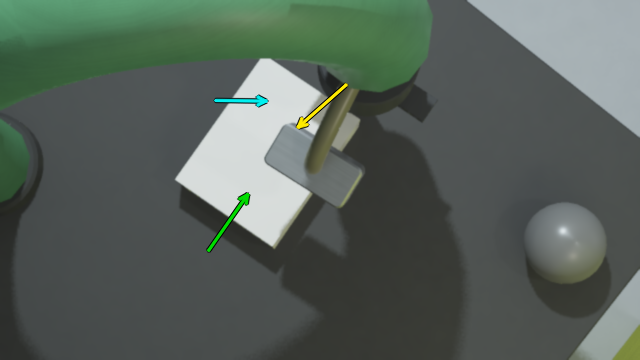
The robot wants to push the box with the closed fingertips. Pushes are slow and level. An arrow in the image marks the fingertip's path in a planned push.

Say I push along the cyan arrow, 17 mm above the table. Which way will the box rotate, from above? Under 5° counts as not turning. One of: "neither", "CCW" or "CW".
CW
